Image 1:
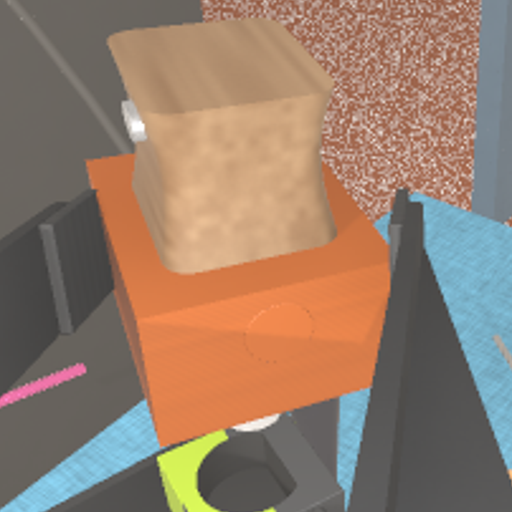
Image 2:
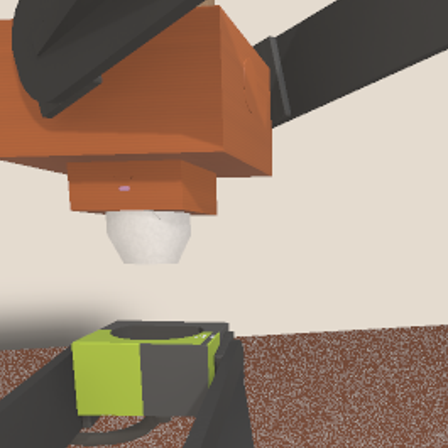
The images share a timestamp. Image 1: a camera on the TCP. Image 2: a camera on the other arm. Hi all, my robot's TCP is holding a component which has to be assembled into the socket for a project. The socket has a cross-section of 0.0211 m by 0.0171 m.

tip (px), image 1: [251, 408]
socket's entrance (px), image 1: [249, 471]
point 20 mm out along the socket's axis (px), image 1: [238, 402]
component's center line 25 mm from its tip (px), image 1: [241, 306]
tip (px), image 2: [151, 263]
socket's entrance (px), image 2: [157, 331]
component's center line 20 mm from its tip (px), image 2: [146, 173]
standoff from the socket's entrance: 15.3 mm
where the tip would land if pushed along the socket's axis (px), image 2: [154, 328]
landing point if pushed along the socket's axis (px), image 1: [259, 460]
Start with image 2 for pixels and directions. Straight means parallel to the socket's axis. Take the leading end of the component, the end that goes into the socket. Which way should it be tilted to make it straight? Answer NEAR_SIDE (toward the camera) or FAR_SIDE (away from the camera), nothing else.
FAR_SIDE
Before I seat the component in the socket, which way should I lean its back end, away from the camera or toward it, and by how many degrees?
Toward the camera, by 3 degrees.
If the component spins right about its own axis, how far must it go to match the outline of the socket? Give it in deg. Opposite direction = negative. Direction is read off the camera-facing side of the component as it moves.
8
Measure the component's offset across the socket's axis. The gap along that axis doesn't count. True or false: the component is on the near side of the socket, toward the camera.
False
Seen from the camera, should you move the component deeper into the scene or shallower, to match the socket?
Shallower
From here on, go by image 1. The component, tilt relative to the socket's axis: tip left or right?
left
